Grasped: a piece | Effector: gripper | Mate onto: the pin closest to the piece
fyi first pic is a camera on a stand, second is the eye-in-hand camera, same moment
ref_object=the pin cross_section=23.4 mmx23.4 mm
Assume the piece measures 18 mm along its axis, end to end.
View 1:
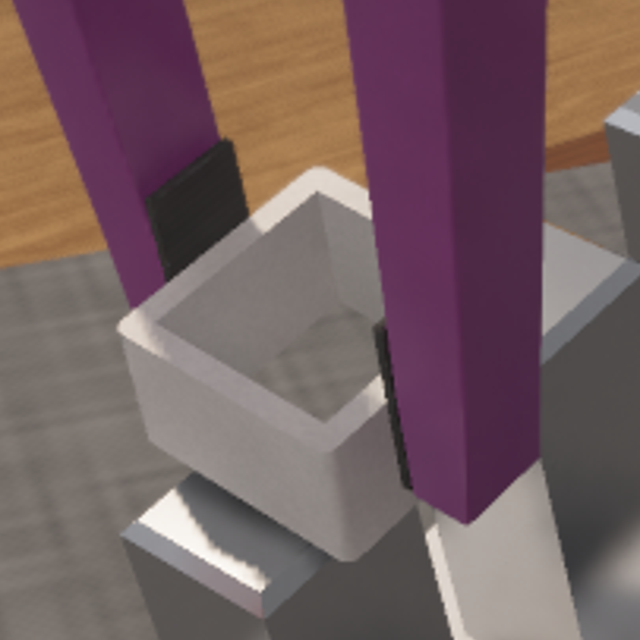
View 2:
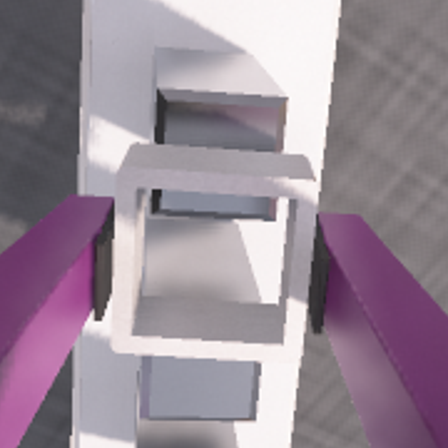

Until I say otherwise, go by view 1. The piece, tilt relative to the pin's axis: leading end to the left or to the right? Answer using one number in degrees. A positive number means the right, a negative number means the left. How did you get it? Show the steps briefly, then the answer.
Leading end at x=343, y=413
10 mm back along its center line: x=331, y=353
If it were straight, that would be at x=325, y=350
The difference has a component of 4.5 px to the right
At about 9.06 px/mm, that's 4.5 / 9.06 = 0.5 mm
Its back end leans asin(0.5 / 10) = 3° that way, so its leading end points to the left
Final answer: -3
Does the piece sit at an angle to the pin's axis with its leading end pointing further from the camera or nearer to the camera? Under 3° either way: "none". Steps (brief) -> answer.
If it were straight, the piece would be seen about 47° from end-on
It's seen about 43° from end-on
Its back end leans 47 - 43 = 4° nearer to the camera, so its leading end points further from the camera
Final answer: Further
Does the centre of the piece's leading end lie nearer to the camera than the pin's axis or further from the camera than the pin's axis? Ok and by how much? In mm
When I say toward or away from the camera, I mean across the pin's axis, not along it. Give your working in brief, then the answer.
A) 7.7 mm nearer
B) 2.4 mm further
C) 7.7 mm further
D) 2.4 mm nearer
View 1: leading end at x=343, y=413, pin at x=262, y=498
View 2: leading end at x=214, y=234, pin at x=219, y=159
Let g be the gap along the axis, d the offset away from view 1's camera, and s the offset to the right in view 1
s ≈ 11.4 mm
In view 1 it looks 6.2 mm out along the axis: 0.72 g + 0.69 d - 0.02 s = 6.2
In view 2 it looks -4.9 mm across the axis (right is positive): 0.58 d - 0.82 s = -4.9
Solving: g = 1.6 mm, d = 7.7 mm
Final answer: C
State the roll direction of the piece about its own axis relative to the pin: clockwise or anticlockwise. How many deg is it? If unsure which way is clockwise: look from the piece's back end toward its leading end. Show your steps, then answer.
Across its leading end, its midline runs from x=244, y=502 to x=438, y=329
Matched to the pin, that would run from x=243, y=501 to x=438, y=330
So it's rolled about 0°
Final answer: 0°
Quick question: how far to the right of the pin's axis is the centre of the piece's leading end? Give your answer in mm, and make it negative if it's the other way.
11.4
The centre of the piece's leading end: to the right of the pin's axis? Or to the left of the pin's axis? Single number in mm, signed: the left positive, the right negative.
-11.4
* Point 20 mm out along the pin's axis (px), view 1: x=220, y=370
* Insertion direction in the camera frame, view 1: [0.12, 0.78, 0.61]
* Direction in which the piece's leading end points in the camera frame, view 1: [0.05, 0.75, 0.66]
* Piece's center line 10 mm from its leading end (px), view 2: x=213, y=252
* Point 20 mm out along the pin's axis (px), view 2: x=228, y=189
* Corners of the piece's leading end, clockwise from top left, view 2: x=128, y=141, x=311, y=155, x=294, y=321, x=122, y=310
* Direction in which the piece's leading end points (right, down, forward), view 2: [-0.04, -0.32, 0.95]
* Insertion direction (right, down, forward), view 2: [-0.13, -0.33, 0.94]
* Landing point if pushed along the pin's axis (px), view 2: x=214, y=231
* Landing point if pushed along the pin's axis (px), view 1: x=346, y=423
